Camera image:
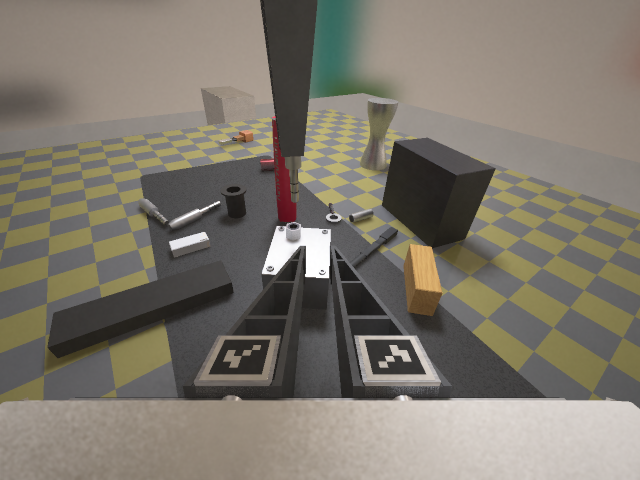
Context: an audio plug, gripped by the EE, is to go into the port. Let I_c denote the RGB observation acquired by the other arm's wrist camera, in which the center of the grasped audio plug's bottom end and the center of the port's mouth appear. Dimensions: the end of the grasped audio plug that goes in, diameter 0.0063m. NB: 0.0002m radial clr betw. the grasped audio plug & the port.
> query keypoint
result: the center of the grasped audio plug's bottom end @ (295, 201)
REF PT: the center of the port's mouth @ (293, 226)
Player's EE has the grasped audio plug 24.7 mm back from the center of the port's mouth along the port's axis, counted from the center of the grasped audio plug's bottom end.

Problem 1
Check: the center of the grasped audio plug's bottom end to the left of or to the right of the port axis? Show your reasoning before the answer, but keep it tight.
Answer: Lower end at (295, 201), port at (293, 226)
Gap along the axis ≈ 24.7 mm
Pushed straight in, it lands at (295, 226)
Its miss has a component of 2.1 px right
Scale that way ≈ 1.17 px/mm
Offset = 2.1 / 1.17 = 1.8 mm
So: right

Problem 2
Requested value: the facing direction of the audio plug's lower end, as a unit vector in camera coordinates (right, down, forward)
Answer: [0.00, 0.78, 0.63]

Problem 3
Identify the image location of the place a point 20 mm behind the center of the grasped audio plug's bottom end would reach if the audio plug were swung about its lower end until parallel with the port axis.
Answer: (294, 178)
